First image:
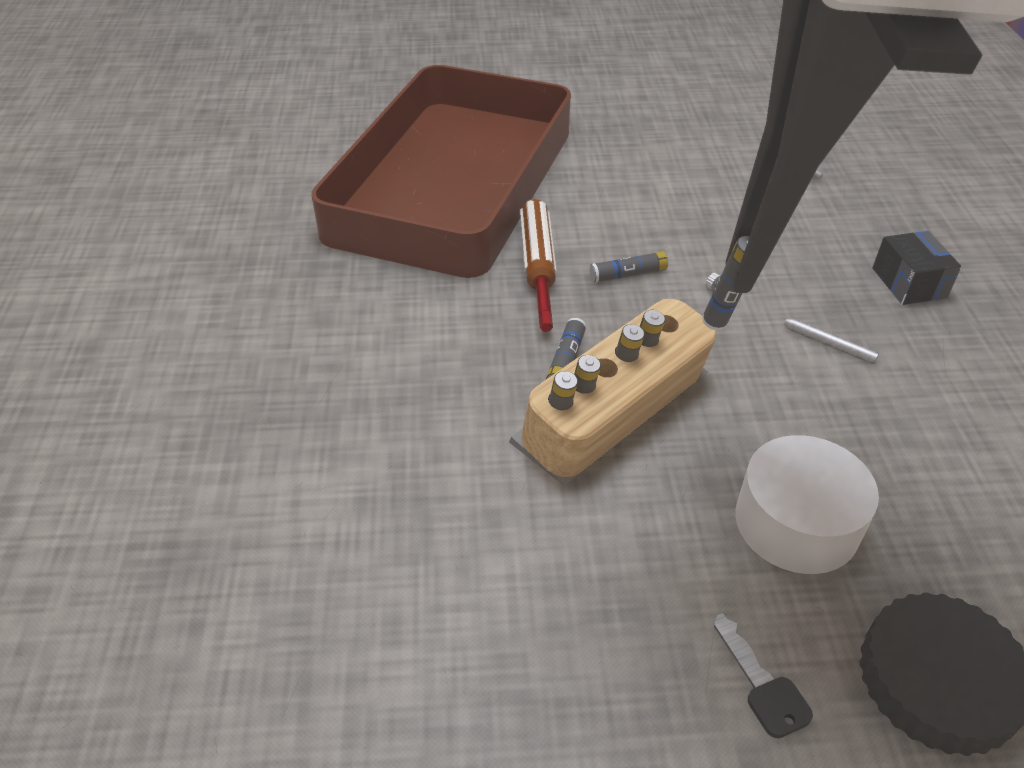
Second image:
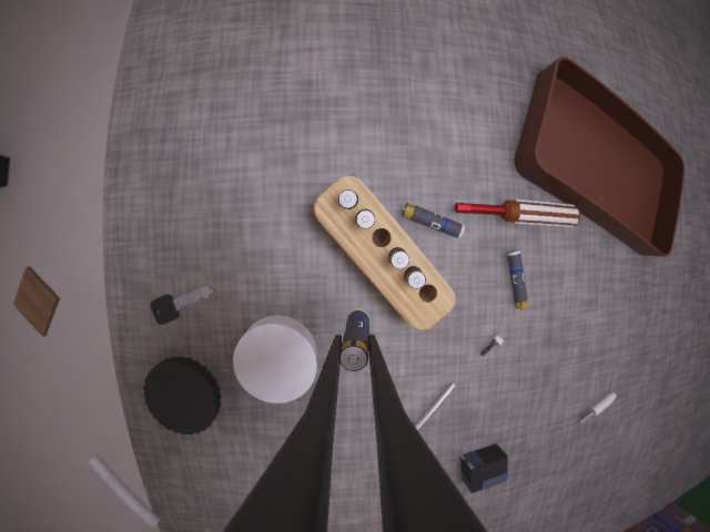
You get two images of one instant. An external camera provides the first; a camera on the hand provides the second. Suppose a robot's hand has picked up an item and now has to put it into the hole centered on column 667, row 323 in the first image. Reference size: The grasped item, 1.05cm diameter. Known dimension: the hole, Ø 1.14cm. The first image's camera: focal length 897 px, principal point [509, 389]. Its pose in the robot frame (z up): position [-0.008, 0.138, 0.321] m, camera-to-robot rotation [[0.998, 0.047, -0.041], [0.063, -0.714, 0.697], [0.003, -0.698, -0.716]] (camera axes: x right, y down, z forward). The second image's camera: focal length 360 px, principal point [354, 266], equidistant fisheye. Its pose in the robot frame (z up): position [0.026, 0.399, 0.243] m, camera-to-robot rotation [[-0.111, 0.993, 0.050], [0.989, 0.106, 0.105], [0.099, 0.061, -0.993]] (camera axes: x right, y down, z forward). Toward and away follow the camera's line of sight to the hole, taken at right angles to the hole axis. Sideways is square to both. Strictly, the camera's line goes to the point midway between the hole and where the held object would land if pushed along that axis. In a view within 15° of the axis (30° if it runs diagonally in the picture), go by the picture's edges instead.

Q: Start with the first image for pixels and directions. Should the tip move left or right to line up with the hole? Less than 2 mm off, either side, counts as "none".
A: left

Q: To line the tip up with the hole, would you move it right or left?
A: left

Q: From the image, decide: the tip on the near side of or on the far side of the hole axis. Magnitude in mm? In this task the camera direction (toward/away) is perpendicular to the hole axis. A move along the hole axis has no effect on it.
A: near side, 37.7 mm

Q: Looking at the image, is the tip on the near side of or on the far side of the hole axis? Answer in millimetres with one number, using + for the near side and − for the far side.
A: 37.7
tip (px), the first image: [714, 321]
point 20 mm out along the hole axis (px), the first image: [677, 294]
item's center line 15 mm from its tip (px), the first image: [725, 296]
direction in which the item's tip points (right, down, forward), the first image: [-0.13, 0.58, 0.80]
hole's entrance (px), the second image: [428, 293]
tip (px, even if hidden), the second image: [358, 319]
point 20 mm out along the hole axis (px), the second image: [434, 301]
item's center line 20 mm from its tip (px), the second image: [356, 334]
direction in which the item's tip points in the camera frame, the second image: [0.05, -0.18, 0.98]
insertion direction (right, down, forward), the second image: [0.02, -0.16, 0.99]
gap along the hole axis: 48.5 mm
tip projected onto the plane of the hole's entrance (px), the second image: [359, 295]
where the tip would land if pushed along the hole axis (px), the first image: [683, 392]

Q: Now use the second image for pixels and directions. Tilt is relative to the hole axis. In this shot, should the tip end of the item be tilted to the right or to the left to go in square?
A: It should be tilted to the left.
